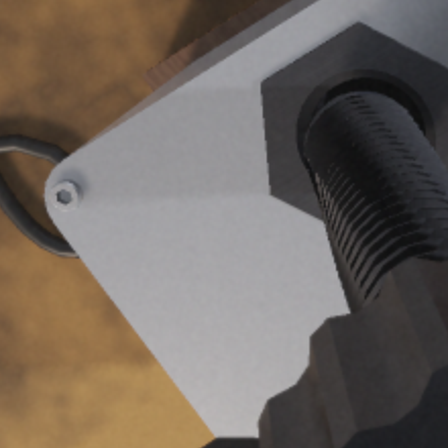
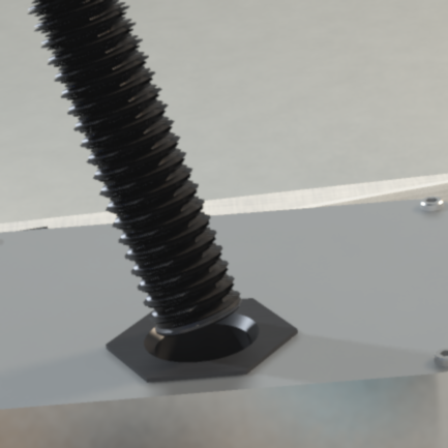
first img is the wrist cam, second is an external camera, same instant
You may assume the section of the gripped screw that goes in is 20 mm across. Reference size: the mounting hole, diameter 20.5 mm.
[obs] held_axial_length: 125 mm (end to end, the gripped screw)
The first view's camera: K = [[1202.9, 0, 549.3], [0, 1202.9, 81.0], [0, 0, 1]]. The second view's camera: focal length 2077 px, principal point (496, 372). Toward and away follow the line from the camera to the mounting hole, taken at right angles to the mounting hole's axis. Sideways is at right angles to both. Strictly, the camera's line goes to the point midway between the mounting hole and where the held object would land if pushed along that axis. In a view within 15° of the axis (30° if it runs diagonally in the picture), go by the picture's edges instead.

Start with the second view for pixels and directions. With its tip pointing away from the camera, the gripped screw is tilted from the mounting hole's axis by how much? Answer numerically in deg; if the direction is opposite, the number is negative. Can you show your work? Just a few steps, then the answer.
If it were straight, the gripped screw would be seen about 65° from end-on
It's seen about 76° from end-on
Its back end leans 76 - 65 = 11° farther from the camera, so its tip points closer to the camera
Answer: -11

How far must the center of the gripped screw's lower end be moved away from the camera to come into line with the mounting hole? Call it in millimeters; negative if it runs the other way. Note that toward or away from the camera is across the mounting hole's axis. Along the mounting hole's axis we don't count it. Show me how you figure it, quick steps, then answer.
The second view: tip at (199, 318), mounting hole at (201, 336)
The first view: tip at (360, 144), mounting hole at (365, 137)
Let g be the gap along the axis, d the offset away from the second view's camera, and s the offset to the right in the second view
s ≈ 0.2 mm
In the second view it looks 3.8 mm out along the axis: 0.9 g + 0.43 d = 3.8
In the first view it looks -0.2 mm across the axis (right is positive): 0.93 d - 0.37 s = -0.2
Solving: g = 4.3 mm, d = -0.1 mm
Answer: 0.1

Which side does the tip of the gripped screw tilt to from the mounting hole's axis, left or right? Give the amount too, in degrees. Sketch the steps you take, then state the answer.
Tip at (199, 318)
50 mm back along its center line: (112, 96)
If it were straight, that would be at (169, 94)
The difference has a component of 56.8 px left
At about 4.99 px/mm, that's 56.8 / 4.99 = 11.4 mm
Its back end leans asin(11.4 / 50) = 13° that way, so its tip points right
Answer: right, 13 degrees

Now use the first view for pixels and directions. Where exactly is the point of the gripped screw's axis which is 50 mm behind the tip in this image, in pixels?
(410, 249)

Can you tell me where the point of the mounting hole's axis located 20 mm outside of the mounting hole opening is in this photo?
(345, 173)

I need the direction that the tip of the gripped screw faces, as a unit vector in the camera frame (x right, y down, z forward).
[-0.28, -0.23, 0.93]

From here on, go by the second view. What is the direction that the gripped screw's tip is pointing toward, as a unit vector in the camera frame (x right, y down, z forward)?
[0.31, 0.90, 0.31]

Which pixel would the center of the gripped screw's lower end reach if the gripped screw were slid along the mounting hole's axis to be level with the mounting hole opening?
(202, 336)

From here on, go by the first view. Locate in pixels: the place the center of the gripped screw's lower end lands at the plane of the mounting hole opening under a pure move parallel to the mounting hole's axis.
(364, 136)
